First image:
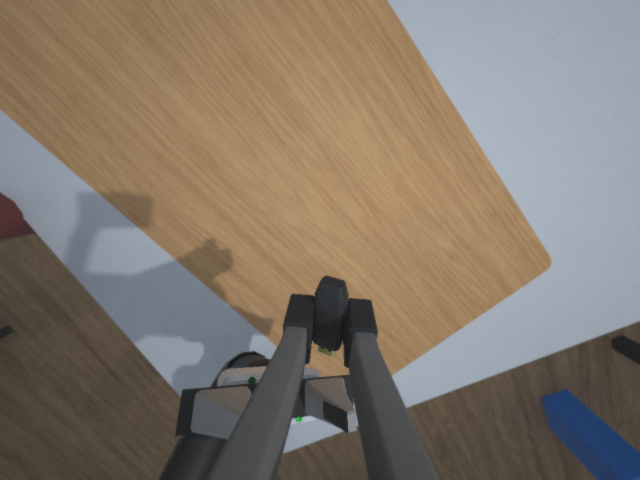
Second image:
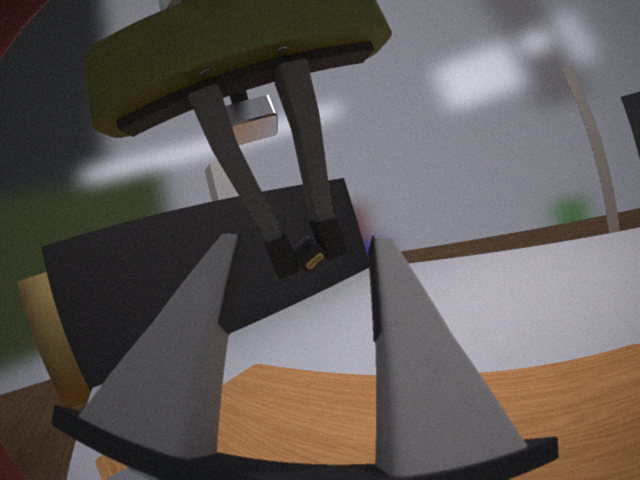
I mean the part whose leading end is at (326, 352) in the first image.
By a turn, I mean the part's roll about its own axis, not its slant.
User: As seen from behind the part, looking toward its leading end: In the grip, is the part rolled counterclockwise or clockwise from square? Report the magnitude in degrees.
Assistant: Clockwise, 20.7°
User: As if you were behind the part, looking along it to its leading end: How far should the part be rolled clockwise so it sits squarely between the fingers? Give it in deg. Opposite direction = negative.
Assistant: -20.7
